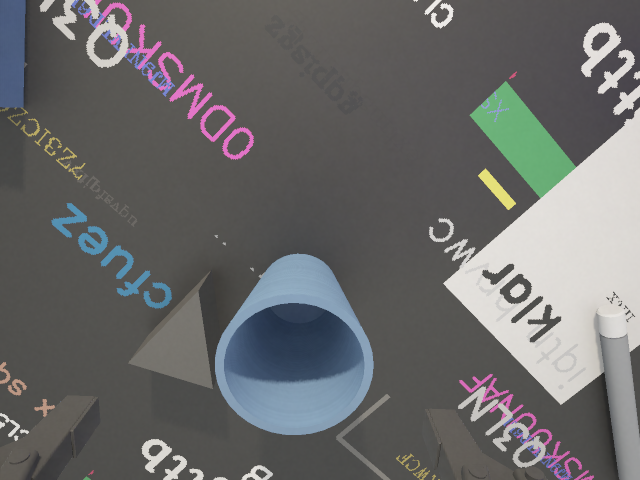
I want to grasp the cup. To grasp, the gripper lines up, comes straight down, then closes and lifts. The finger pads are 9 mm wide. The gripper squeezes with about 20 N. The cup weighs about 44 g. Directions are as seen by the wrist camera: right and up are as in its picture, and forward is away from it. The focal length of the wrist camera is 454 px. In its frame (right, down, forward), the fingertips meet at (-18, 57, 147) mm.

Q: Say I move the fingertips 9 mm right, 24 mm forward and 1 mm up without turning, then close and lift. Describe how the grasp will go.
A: The fingers miss it, and close on air.

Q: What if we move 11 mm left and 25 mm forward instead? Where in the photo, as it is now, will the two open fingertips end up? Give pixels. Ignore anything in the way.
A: (102, 384) and (379, 395)

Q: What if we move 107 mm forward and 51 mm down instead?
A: (193, 429) and (379, 435)

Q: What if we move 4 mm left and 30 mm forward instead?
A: (127, 380) and (396, 390)

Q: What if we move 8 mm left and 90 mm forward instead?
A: (168, 344) and (368, 352)
